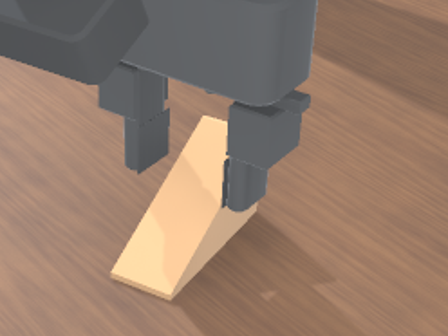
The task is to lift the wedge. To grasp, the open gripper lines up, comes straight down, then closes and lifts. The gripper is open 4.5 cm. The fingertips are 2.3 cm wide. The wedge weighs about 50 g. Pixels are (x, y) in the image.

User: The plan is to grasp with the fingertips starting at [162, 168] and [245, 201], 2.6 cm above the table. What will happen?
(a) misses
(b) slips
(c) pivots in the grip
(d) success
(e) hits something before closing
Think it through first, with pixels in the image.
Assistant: Way in: clear.
The fingers overlap it by 0.9 cm from their tips.
Width at the pads: 3.1 cm
Once gripped, the pads press on it about 5° from head-on.
Weight: about 50 g
Center of mass: [200, 204], 0.3 cm horizontally from the middle of where it's gripped
The pads can hold that.
Answer: d
